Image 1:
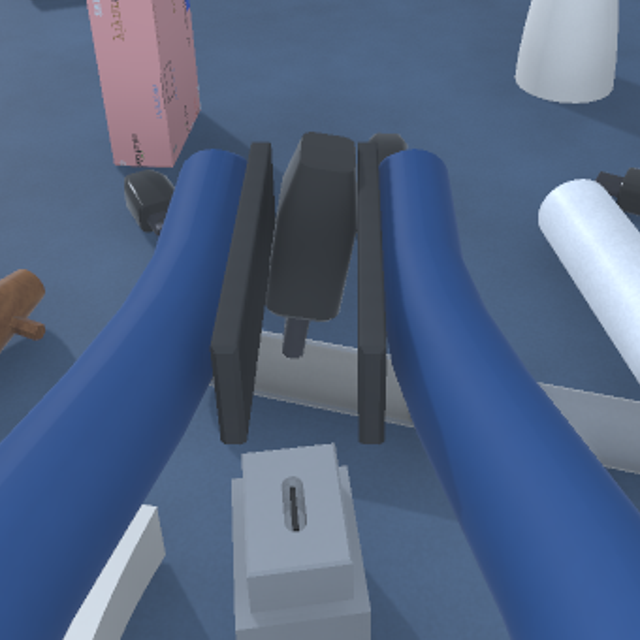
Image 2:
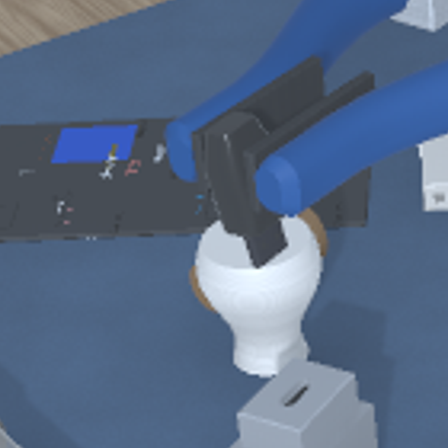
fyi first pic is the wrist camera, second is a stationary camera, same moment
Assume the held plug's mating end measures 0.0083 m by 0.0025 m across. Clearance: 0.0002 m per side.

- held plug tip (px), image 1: [293, 336]
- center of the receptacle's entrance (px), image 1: [294, 503]
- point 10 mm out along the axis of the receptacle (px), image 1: [291, 452]
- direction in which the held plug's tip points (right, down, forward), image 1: [-0.18, 0.86, 0.48]
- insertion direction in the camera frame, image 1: [0.00, 0.85, 0.52]
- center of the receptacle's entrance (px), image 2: [296, 392]
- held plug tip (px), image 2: [270, 256]
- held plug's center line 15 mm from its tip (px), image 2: [246, 178]
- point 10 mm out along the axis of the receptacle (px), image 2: [290, 346]
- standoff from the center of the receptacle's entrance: 29 mm
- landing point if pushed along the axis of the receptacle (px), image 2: [288, 393]
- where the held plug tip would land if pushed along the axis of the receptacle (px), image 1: [301, 496]
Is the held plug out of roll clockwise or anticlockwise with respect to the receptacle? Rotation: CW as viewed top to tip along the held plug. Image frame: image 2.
clockwise
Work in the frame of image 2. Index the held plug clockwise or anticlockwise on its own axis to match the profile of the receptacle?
anticlockwise
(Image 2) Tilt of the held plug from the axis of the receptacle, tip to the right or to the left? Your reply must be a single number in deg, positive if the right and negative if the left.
9
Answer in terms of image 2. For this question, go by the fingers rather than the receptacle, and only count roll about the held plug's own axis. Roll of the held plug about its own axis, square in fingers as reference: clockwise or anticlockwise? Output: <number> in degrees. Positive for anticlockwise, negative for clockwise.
0
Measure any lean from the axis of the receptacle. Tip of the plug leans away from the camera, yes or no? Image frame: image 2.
No
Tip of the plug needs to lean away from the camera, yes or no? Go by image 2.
Yes
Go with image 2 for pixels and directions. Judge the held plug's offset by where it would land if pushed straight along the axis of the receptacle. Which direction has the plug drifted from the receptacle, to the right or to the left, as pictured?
It has drifted to the left.
